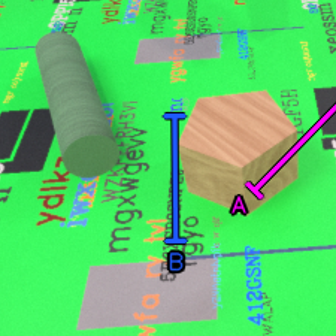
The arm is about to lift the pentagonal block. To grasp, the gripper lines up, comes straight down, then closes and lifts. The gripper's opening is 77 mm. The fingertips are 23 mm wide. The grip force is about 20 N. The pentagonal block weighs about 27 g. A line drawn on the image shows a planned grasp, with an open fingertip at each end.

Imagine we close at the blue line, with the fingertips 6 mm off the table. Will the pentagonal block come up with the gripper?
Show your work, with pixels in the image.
Open fingertips: (174, 116) and (175, 240)
Way in: clear.
The fingers overlap it by 22 mm from their tips.
They meet a corner or a slope.
That's too steep for friction to hold.
Answer: No.
